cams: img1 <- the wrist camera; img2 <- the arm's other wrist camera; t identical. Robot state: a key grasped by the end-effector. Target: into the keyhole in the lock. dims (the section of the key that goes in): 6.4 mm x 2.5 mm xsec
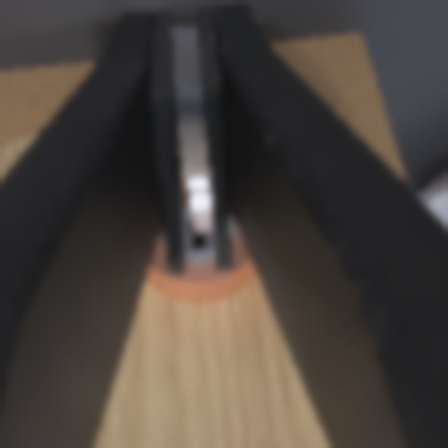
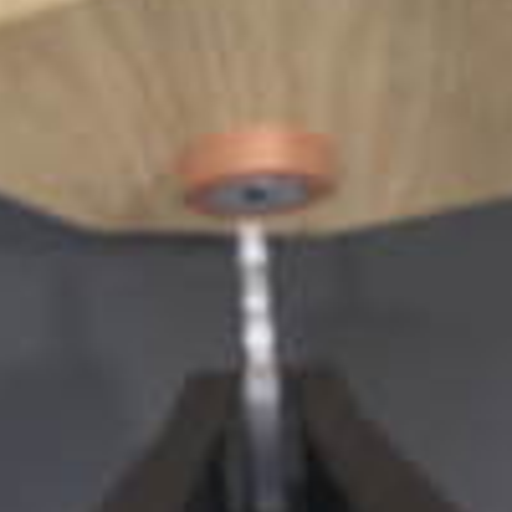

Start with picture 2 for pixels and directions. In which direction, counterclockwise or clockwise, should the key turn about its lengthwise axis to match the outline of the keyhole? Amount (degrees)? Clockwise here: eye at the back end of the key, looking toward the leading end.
Unclear from this view: probably between 19 deg clockwise and 16 deg counterclockwise. A closer look or another angle would help.

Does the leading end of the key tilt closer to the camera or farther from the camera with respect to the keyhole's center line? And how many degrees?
1 deg farther

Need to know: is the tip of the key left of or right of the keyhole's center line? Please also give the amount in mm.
0.9 mm left

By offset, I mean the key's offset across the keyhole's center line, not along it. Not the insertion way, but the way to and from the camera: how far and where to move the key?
2.0 mm farther from the camera

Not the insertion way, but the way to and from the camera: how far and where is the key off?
2.0 mm too close to the camera
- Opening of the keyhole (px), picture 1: [198, 233]
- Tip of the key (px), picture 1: [203, 225]
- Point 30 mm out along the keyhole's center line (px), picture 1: [185, 108]
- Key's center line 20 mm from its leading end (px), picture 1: [195, 144]
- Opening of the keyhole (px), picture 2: [255, 195]
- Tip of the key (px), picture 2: [251, 225]
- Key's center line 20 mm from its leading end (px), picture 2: [262, 376]
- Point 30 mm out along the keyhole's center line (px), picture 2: [273, 419]
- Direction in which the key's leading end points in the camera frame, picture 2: [-0.08, -0.96, 0.26]
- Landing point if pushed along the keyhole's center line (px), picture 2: [248, 191]
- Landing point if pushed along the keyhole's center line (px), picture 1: [204, 243]
